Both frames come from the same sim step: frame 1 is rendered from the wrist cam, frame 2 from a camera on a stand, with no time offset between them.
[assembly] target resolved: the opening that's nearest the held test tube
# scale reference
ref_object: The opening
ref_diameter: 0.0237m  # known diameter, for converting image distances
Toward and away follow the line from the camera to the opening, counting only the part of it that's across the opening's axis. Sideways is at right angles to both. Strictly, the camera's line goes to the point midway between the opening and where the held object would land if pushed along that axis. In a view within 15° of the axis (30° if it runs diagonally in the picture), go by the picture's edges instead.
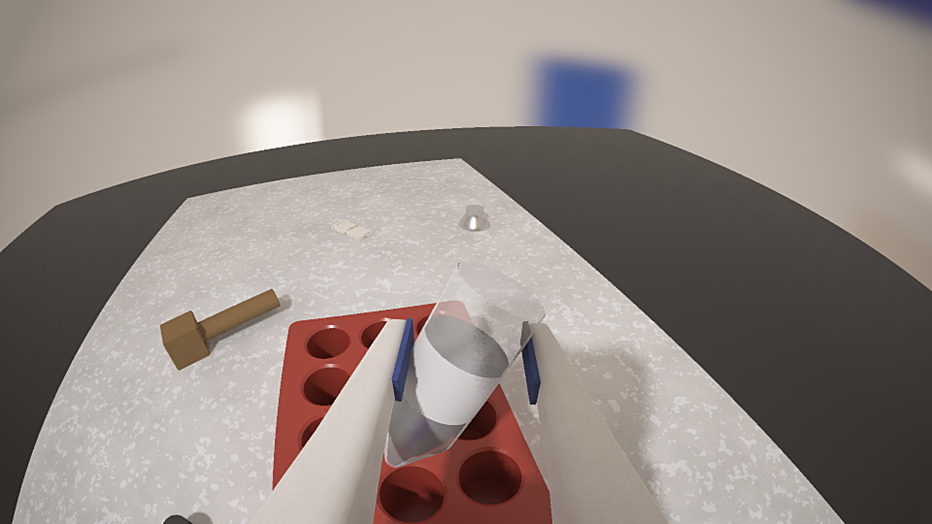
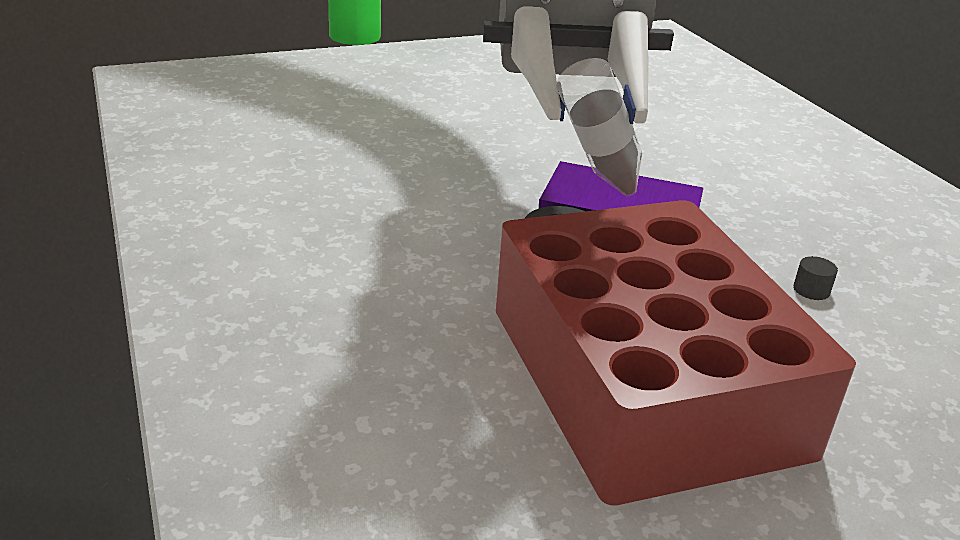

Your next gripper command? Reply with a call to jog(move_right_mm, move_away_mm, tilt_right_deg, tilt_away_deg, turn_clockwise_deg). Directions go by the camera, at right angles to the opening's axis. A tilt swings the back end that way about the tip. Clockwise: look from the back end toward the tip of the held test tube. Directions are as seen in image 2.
jog(-3.2, -0.3, 23, 18, 0)
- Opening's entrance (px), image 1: [411, 492]
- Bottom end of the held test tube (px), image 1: [393, 460]
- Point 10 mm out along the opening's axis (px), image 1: [408, 481]
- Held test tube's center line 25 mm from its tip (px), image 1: [425, 410]
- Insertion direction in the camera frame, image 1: [-0.03, 0.86, 0.52]
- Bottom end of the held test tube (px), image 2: [630, 191]
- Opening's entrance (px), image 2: [615, 237]
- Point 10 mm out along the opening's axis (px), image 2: [618, 219]
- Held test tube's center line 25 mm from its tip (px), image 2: [613, 151]
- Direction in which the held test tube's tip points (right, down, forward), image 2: [0.39, 0.64, 0.66]
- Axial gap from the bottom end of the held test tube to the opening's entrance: 25 mm
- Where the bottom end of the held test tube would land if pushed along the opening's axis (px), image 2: [622, 238]
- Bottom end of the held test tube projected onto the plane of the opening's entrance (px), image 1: [402, 490]
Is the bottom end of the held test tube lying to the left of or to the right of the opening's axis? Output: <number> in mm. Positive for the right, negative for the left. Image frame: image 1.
-3
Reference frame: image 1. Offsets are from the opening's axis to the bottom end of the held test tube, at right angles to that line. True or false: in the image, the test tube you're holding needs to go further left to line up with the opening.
False
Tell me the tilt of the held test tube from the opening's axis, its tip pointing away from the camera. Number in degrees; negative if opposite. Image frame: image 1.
-2
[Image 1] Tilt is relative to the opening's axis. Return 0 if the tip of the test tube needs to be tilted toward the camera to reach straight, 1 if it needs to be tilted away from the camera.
1
